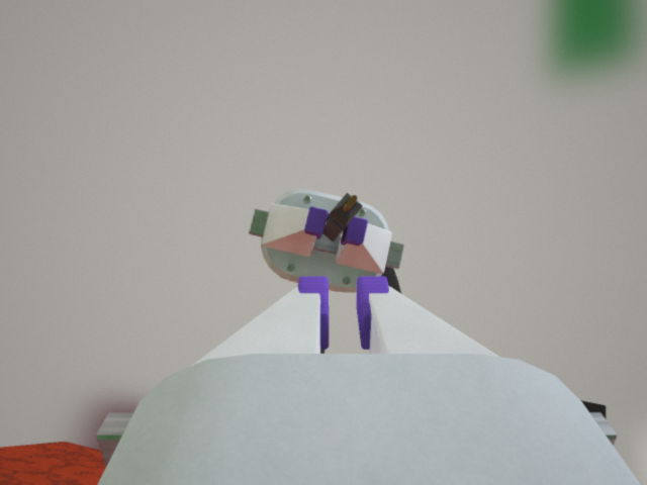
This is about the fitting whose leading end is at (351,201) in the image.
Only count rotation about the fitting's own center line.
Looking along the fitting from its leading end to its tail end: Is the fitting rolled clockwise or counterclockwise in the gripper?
Clockwise
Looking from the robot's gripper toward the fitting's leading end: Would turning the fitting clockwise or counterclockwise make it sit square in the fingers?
Clockwise
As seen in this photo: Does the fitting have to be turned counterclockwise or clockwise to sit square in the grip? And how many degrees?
Counterclockwise, 27°
